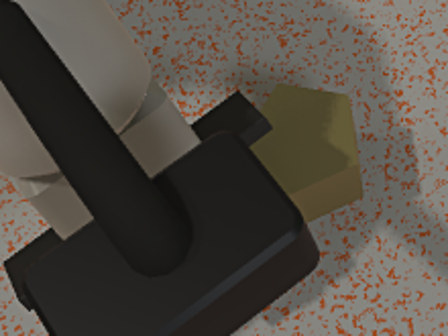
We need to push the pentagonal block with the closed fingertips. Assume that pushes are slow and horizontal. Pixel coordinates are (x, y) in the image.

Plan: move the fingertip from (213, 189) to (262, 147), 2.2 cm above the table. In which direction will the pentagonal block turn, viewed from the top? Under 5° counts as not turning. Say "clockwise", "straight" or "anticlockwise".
clockwise
